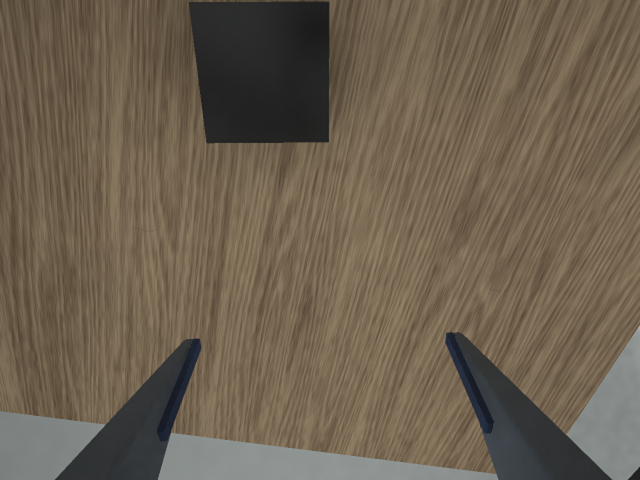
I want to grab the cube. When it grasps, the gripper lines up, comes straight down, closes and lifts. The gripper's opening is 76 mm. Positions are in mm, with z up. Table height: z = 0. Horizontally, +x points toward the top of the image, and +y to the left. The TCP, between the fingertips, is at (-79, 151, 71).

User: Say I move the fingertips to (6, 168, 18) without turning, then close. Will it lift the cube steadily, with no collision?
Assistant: Yes
